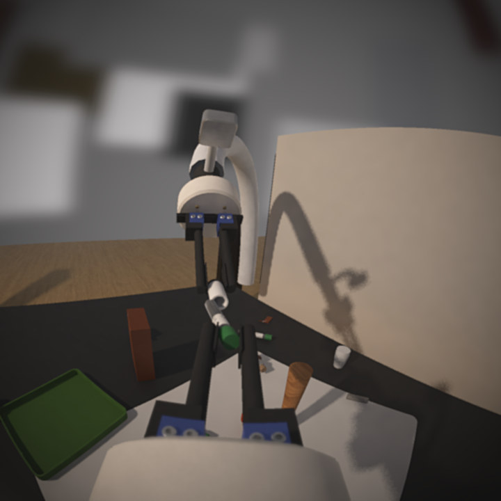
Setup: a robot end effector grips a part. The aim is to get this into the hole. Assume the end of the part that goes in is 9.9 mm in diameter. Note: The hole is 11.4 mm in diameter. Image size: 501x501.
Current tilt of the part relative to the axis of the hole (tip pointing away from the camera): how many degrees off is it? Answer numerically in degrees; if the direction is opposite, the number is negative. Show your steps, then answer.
If it were straight, the part would be seen about 28° from end-on
It's seen about 23° from end-on
Its rear end leans 28 - 23 = 5° towards the camera, so its tip points away from the camera
Answer: 5
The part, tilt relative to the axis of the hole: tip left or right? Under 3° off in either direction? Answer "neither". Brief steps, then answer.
Tip at (210, 303)
50 mm back along its center line: (223, 327)
If it were straight, that would be at (216, 335)
The difference has a component of 8.2 px right
At about 1.39 px/mm, that's 8.2 / 1.39 = 5.9 mm
Its rear end leans asin(5.9 / 50) = 7° that way, so its tip points left
Answer: Left
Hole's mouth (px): (219, 302)
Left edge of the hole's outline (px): (213, 303)
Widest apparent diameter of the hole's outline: 12 px
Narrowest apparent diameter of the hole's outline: 11 px
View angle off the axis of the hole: 28°
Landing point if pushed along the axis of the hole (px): (210, 303)
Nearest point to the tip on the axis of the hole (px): (219, 302)
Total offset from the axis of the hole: 8.6 mm
